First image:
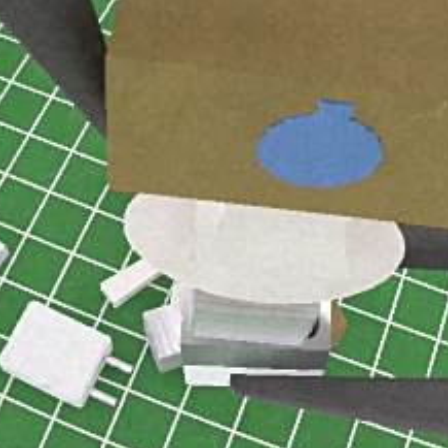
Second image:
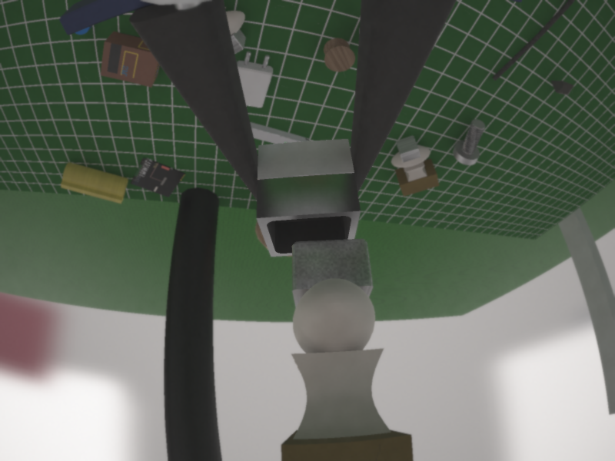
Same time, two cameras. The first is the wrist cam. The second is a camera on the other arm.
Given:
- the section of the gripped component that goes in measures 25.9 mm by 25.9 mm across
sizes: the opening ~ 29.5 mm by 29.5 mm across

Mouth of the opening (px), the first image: (257, 277)
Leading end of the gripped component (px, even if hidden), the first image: (249, 289)
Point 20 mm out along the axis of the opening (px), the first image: (261, 240)
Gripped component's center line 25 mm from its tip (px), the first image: (265, 238)
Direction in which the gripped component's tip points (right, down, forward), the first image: [-0.21, 0.48, 0.85]
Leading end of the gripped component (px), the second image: (328, 256)
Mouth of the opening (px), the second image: (310, 236)
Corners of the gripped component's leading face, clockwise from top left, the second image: (293, 241), (365, 238), (357, 269), (297, 271)
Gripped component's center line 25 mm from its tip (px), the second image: (332, 321)
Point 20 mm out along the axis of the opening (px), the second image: (313, 287)
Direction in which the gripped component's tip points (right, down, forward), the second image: [-0.03, -0.85, 0.53]
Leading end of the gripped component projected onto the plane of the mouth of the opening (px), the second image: (326, 237)
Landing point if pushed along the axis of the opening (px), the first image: (248, 302)

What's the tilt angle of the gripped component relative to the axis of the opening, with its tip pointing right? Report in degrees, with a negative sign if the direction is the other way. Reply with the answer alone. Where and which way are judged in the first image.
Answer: -6

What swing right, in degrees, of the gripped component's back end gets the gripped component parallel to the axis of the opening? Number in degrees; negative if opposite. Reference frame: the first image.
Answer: -6

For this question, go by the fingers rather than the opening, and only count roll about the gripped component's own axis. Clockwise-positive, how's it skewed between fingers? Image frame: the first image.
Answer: +3°

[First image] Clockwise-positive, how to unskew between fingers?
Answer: -3°

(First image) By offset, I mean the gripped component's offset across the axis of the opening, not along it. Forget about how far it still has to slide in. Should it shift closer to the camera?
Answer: No

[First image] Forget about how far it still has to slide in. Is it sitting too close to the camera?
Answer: Yes

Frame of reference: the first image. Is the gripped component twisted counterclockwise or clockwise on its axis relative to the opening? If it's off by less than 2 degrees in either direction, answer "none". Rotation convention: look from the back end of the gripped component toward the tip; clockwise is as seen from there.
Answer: none

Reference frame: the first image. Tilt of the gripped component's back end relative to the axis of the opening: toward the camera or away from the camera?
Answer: Away

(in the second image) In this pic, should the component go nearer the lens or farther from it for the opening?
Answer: Nearer

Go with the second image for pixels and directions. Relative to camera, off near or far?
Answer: Far

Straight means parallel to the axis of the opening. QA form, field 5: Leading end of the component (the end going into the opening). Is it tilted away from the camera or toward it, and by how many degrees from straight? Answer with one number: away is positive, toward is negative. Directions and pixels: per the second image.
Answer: 6°

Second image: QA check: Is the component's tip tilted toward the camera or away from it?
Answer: The tip is tilted 6° away from the camera.
